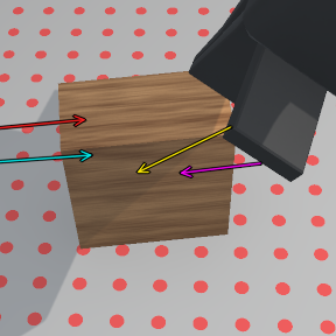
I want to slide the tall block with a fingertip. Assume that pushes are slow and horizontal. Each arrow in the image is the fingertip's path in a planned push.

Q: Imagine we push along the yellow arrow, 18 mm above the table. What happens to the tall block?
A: It slides along with almost no turn.
